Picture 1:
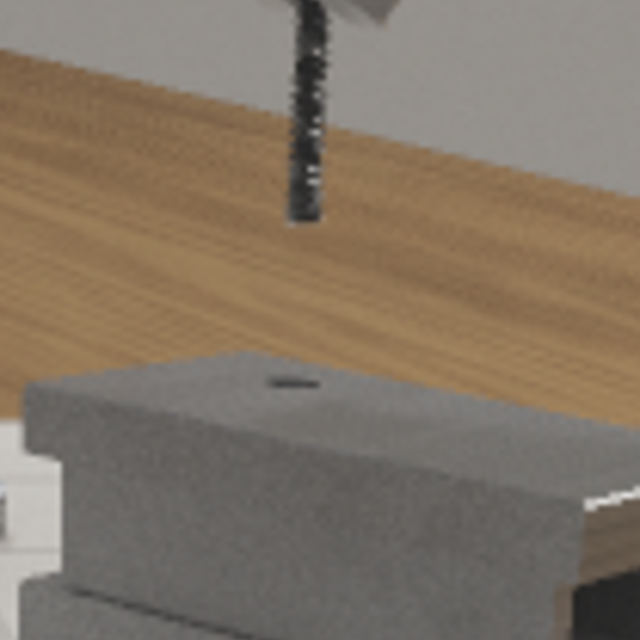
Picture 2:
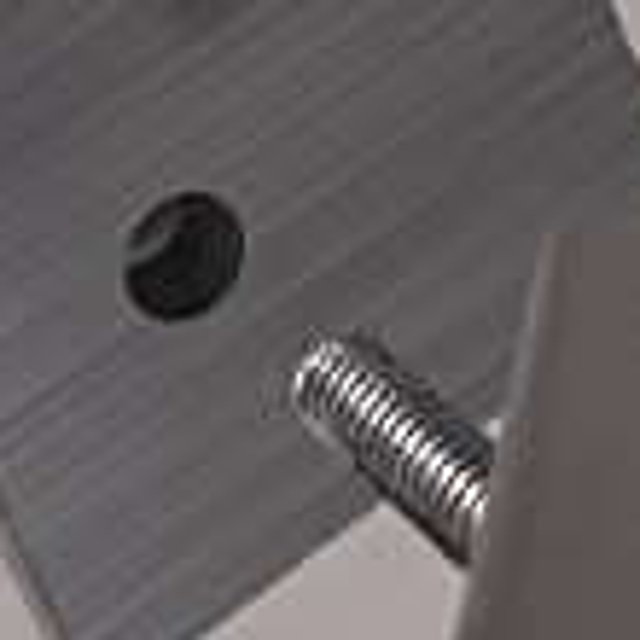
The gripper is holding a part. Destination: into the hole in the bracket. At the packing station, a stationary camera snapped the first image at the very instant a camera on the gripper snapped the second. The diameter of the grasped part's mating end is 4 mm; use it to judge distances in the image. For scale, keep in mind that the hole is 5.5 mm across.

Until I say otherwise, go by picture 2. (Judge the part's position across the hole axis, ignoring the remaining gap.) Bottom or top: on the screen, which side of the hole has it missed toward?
top
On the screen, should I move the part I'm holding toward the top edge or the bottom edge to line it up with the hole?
bottom
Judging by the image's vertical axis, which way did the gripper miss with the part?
Up
